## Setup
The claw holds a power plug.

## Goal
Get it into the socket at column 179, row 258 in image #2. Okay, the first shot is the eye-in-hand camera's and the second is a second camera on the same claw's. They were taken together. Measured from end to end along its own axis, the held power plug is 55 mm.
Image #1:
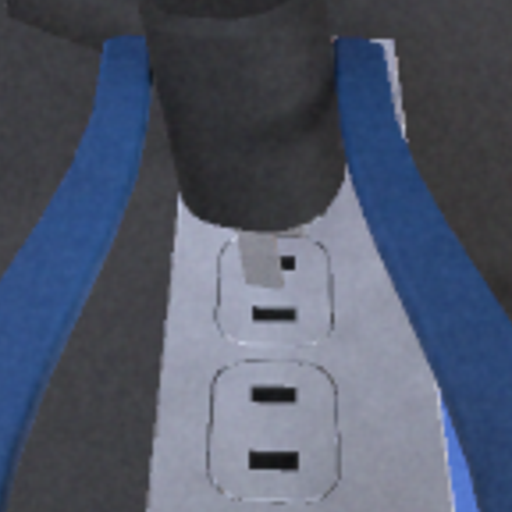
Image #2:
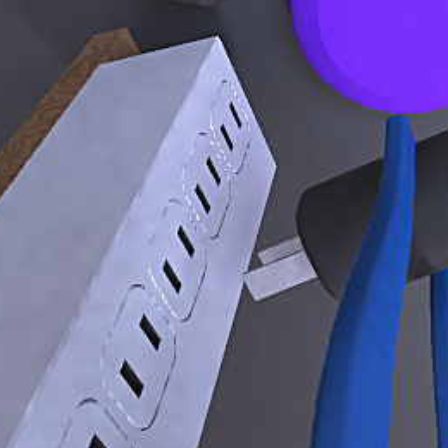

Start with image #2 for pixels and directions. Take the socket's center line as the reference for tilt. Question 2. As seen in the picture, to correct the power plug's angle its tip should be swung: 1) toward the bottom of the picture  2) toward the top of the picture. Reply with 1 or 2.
2
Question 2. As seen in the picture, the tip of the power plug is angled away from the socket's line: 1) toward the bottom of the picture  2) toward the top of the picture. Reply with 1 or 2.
1
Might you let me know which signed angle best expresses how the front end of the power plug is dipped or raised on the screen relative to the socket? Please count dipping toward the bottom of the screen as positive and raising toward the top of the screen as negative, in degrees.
+10.3°
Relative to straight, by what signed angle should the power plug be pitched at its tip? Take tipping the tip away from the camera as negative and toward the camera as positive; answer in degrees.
+1.9°
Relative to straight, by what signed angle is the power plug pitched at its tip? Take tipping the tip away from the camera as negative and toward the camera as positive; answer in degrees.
-1.9°
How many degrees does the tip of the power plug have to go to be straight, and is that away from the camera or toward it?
1.9°, toward the camera
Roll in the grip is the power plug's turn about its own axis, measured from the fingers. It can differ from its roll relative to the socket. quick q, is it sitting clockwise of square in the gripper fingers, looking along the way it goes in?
yes
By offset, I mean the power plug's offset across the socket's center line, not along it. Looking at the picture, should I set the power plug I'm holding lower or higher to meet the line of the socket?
higher
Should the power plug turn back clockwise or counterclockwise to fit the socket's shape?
counterclockwise
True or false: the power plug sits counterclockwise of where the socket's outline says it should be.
False.
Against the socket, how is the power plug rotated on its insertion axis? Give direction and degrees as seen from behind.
Clockwise 18.9°
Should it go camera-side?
No.
